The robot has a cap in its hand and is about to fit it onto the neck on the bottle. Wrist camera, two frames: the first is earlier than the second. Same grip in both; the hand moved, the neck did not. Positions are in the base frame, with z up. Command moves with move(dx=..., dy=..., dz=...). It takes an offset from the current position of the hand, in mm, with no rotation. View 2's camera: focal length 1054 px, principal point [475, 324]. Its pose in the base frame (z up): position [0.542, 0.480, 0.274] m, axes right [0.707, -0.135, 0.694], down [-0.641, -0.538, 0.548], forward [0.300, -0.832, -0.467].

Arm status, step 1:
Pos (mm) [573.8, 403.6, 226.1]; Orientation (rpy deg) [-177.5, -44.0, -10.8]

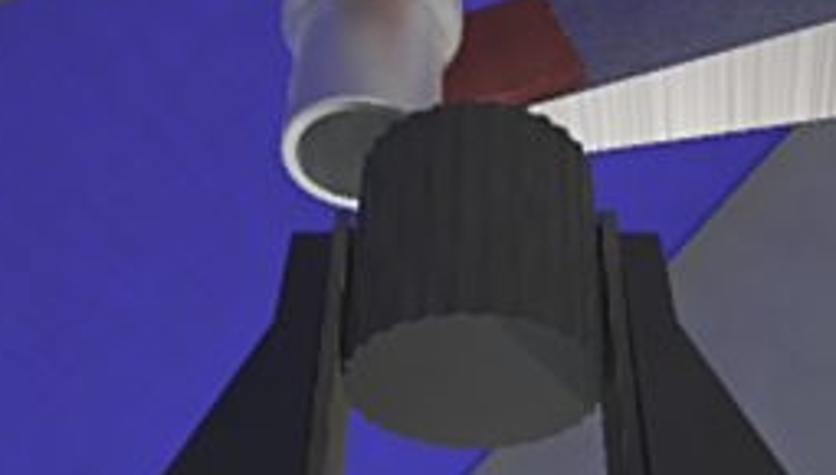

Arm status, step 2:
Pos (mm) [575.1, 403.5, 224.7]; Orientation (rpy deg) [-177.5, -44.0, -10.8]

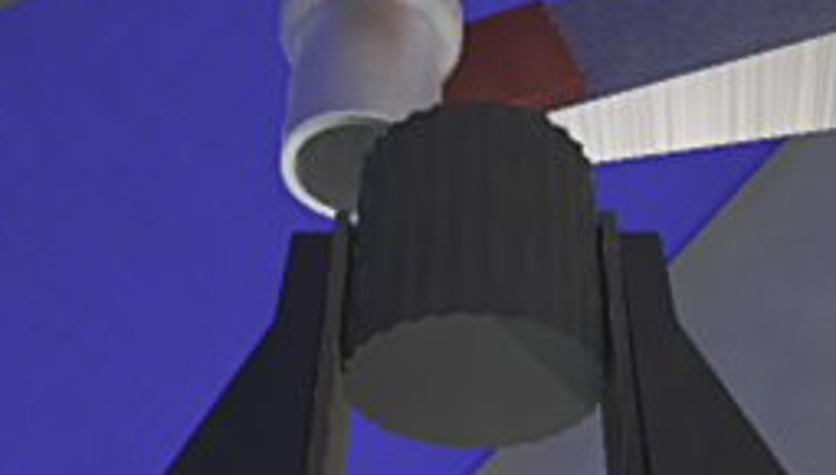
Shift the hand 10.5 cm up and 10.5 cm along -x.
move(dx=-105.0, dy=0.0, dz=105.0)
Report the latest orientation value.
[-177.5, -44.0, -10.8]
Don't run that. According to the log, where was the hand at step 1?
[573.8, 403.6, 226.1]
